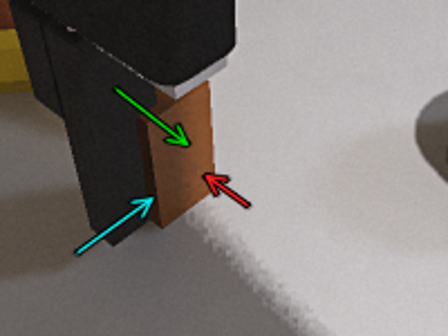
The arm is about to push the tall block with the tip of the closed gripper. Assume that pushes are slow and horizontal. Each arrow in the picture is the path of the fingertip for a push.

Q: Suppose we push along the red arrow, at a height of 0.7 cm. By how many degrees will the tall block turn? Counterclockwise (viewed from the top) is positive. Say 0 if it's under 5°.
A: 29

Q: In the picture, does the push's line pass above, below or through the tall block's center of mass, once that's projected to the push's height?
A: Above it

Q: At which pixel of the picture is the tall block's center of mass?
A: (171, 149)

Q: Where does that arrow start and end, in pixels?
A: From (247, 205) to (206, 176)
